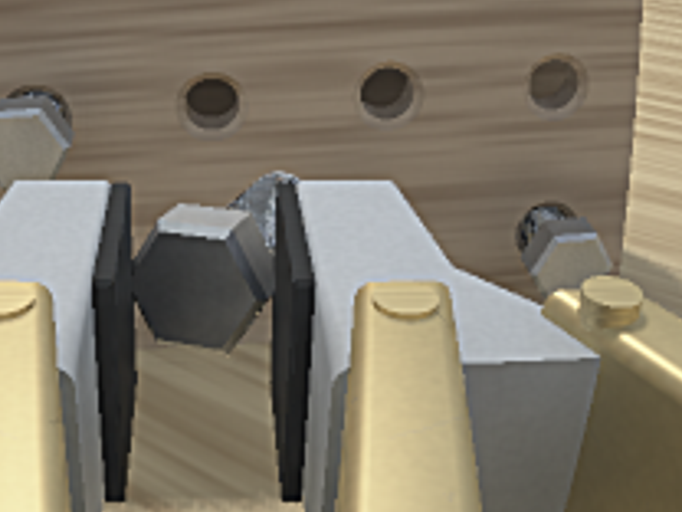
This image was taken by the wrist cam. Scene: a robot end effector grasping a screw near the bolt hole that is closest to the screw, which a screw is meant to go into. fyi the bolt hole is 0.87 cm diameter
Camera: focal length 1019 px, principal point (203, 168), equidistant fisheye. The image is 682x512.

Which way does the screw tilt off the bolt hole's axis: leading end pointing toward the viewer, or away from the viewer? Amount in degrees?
11° away
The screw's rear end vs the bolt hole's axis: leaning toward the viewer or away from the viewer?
Toward
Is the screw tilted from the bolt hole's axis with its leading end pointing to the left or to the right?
Right
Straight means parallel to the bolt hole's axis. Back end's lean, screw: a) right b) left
b
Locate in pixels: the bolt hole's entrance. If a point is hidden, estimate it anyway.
(212, 107)
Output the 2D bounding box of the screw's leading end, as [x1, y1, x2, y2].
[251, 171, 312, 232]
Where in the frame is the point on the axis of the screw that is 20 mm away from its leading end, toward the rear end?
(231, 251)
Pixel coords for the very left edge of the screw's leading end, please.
(251, 203)
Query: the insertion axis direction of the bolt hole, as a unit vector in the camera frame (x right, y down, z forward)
[0.00, -0.38, 0.93]
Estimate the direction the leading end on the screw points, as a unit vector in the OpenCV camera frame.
[0.33, -0.22, 0.92]
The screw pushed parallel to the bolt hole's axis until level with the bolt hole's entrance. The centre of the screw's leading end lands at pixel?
(264, 102)
